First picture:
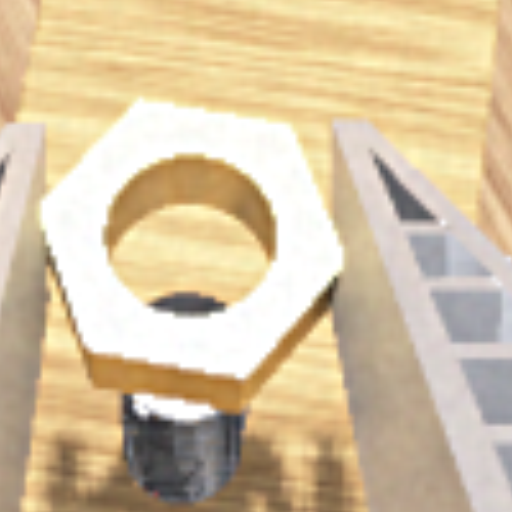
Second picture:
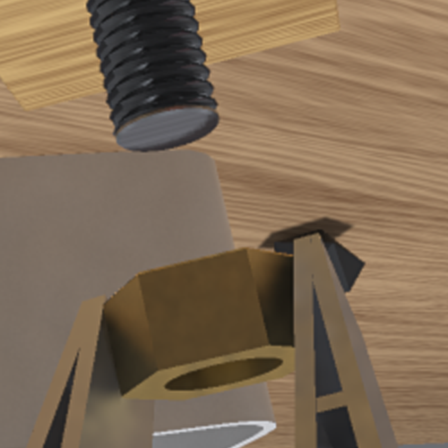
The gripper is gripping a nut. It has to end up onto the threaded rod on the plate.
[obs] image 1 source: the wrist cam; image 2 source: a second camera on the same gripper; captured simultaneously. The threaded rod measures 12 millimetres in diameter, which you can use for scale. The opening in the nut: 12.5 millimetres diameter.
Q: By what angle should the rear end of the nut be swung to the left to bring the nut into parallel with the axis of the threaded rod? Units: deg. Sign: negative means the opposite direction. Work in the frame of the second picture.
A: 0.0
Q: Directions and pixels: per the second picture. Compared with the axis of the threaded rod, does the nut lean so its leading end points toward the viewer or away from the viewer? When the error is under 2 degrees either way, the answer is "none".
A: none
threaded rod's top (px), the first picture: x=185, y=354
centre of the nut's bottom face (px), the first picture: x=189, y=281
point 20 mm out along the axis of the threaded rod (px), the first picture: x=188, y=276
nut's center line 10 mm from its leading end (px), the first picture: x=190, y=235
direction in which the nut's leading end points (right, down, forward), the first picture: [0.03, 0.41, 0.91]
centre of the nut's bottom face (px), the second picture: x=202, y=280
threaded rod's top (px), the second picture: x=168, y=132
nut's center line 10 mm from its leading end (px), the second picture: x=223, y=372
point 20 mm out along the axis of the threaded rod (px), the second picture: x=208, y=309
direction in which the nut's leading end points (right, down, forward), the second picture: [-0.19, -0.93, 0.33]
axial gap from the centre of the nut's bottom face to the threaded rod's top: 16.6 mm
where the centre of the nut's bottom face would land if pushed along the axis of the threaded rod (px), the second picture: x=169, y=134
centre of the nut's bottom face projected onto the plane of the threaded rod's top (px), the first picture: x=186, y=346
